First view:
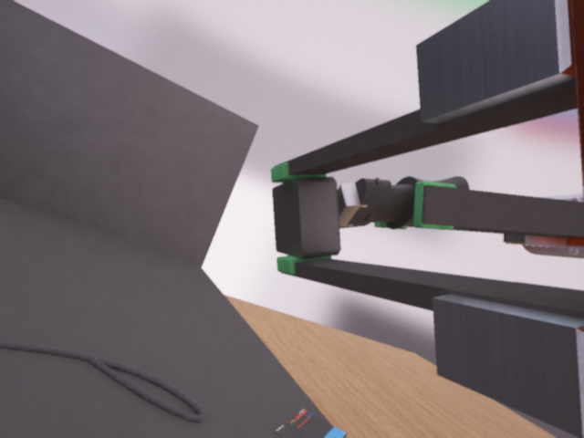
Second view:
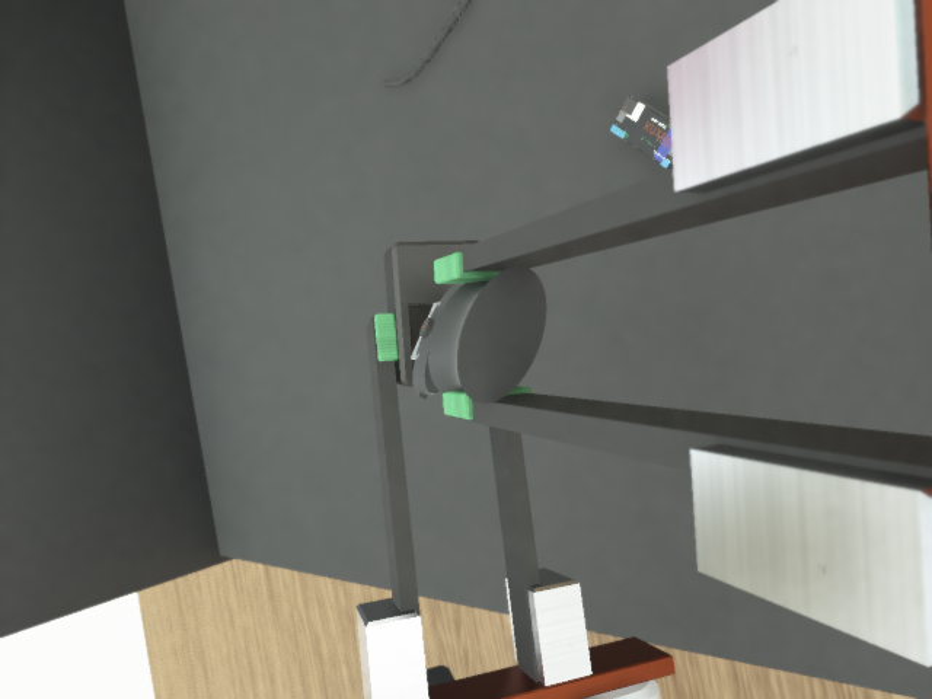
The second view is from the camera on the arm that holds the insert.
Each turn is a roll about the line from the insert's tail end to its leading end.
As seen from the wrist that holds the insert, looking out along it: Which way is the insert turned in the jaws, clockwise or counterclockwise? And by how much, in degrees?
clockwise, 27.6°
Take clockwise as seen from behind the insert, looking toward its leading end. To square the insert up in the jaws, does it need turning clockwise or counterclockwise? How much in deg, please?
counterclockwise, 27.6°
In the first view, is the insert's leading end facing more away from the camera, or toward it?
toward
